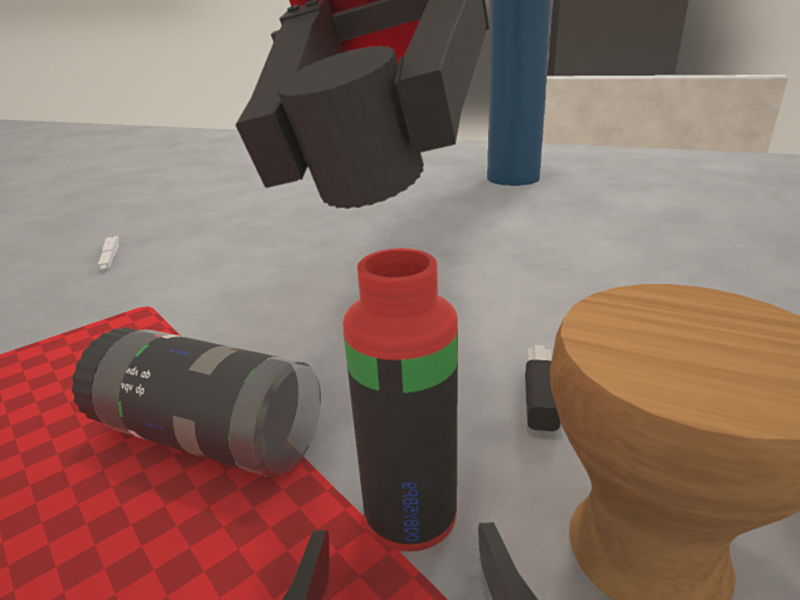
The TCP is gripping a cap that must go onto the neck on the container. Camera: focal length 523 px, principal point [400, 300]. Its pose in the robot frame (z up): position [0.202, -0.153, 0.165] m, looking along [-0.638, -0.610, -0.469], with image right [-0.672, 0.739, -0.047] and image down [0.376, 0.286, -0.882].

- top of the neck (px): [397, 263]
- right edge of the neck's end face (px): [435, 260]
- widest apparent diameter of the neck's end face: 77 px
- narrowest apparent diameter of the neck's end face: 32 px
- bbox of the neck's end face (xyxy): [358, 248, 435, 280]
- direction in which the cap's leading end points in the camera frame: [0.26, 0.75, 0.61]
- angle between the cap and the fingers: 90.0°
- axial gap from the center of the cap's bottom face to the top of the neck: 24.7 mm
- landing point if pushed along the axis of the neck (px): [377, 263]

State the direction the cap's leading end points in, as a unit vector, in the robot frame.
[-0.28, 0.03, -0.96]

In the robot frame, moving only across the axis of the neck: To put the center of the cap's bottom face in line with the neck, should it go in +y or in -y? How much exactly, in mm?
+y, 4.4 mm

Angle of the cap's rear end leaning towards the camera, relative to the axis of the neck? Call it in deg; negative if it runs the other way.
10.4

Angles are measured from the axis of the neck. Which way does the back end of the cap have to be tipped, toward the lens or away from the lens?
Away from the lens

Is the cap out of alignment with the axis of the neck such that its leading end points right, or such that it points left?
right

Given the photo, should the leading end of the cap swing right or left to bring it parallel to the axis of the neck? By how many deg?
left, 13.1°

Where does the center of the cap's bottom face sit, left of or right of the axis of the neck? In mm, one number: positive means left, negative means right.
5.6

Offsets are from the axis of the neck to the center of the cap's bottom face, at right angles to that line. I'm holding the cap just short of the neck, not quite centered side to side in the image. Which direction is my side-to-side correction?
Rightward.

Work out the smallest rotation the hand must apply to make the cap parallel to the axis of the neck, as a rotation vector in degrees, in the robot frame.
[-2, -17, 0]
